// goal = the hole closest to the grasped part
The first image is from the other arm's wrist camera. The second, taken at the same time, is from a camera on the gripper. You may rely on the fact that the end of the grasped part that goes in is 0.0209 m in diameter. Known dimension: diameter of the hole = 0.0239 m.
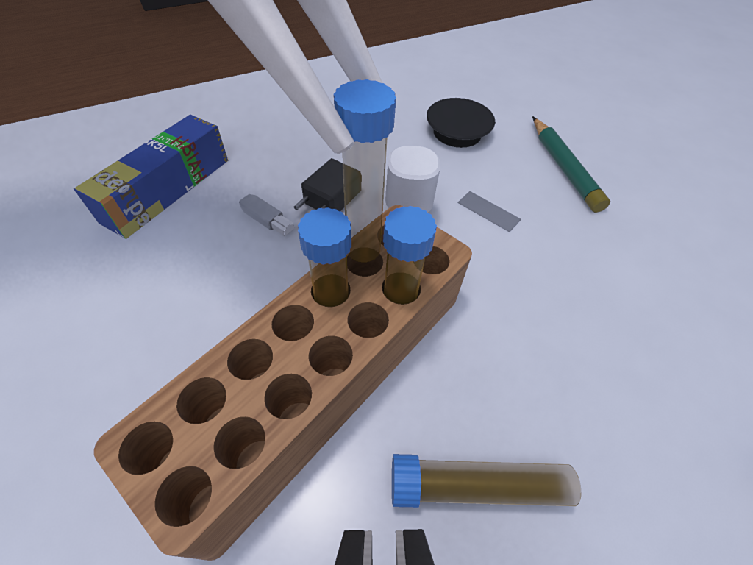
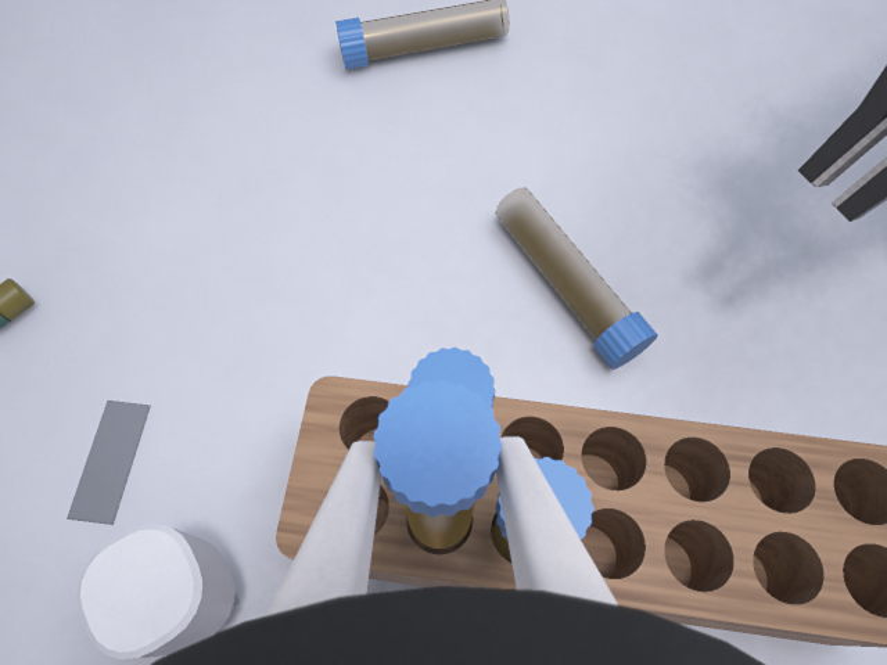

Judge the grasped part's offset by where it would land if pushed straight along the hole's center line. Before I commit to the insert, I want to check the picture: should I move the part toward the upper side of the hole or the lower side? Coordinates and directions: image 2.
Move it toward the upper side in the picture.
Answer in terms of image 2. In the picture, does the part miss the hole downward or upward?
It misses downward in the picture.
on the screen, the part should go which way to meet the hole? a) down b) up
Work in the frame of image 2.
b
